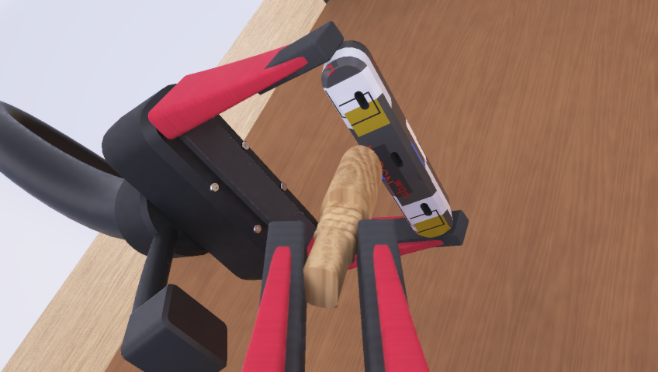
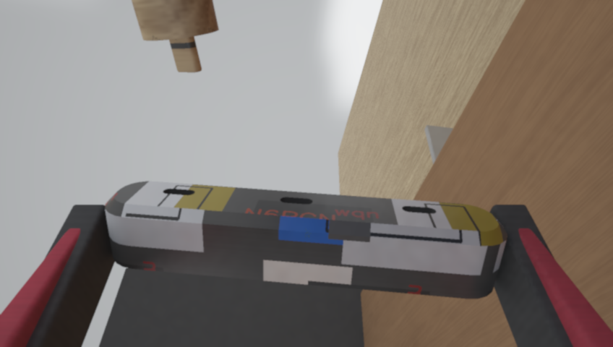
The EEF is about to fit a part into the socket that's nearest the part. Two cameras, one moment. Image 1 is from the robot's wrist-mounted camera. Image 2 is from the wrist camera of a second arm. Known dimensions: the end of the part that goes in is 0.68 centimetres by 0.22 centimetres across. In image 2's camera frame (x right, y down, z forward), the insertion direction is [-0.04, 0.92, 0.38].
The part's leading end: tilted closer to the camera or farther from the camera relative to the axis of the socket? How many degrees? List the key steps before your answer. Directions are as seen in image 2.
If it were straight, the part would be seen about 81° from end-on
It's seen about 80° from end-on
Its back end leans 81 - 80 = 1° closer to the camera, so its leading end points farther from the camera
Answer: farther, 1°

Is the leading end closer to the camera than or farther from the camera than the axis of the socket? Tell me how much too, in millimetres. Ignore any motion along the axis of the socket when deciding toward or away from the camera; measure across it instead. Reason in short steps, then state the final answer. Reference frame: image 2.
Image 2: leading end at (189, 71), socket at (178, 191)
Image 1: leading end at (365, 160), socket at (361, 100)
Let g be the gap along the axis, d the offset away from image 2's camera, and s the offset to the right in image 2
s ≈ 4.4 mm
In image 2 it looks 25.5 mm out along the axis: 0.91 g + 0.42 d - 0.01 s = 25.5
In image 1 it looks 17.9 mm out along the axis: 0.48 g - 0.69 d + 0.54 s = 17.9
Solving: g = 29.1 mm, d = -2.2 mm
Answer: closer, 2.2 mm

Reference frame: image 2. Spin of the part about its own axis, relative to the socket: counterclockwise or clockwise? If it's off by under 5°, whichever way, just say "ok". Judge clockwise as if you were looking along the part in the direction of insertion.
clockwise

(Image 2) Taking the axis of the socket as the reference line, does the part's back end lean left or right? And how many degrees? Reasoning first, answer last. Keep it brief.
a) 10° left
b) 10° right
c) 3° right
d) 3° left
Leading end at (189, 71)
10 mm back along its center line: (177, 22)
If it were straight, that would be at (186, 21)
The difference has a component of 9.4 px left
At about 5.1 px/mm, that's 9.4 / 5.1 = 1.8 mm
Its back end leans asin(1.8 / 10) = 10° that way, so its leading end points right
Answer: a
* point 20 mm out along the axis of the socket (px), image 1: (360, 131)
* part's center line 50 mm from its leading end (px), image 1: (323, 277)
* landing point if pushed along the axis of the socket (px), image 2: (197, 194)
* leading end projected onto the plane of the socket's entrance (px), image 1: (366, 112)

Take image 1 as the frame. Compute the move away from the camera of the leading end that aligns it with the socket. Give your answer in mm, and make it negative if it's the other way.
-4.5

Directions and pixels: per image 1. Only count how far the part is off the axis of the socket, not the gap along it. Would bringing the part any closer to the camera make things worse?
No
